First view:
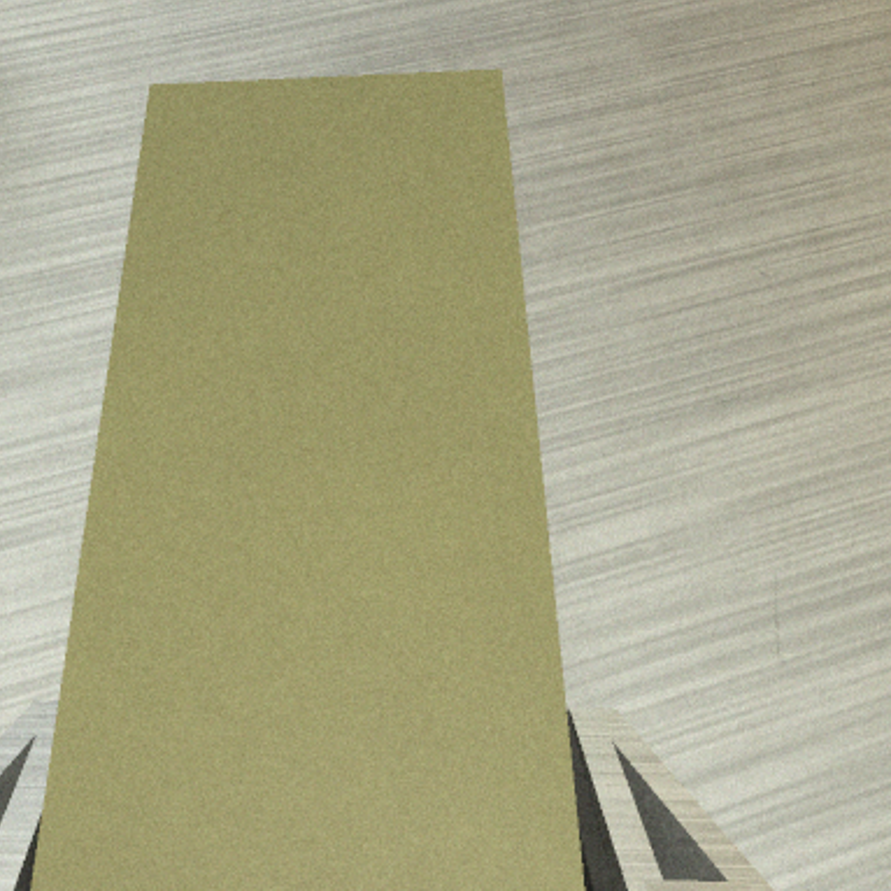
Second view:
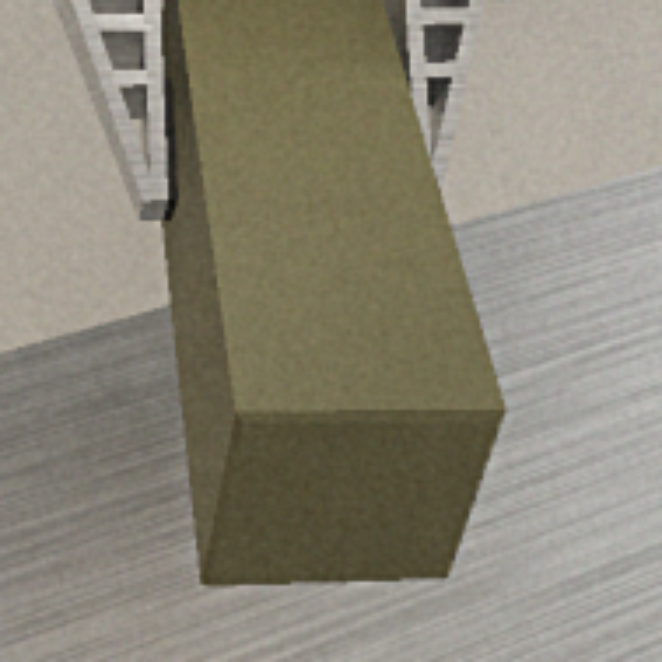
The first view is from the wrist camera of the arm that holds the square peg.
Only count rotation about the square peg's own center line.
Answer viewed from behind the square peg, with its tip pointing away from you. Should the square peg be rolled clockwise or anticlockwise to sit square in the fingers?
clockwise
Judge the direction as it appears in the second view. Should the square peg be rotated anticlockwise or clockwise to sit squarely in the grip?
anticlockwise
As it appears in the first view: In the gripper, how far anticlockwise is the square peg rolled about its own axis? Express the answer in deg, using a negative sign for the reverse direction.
5
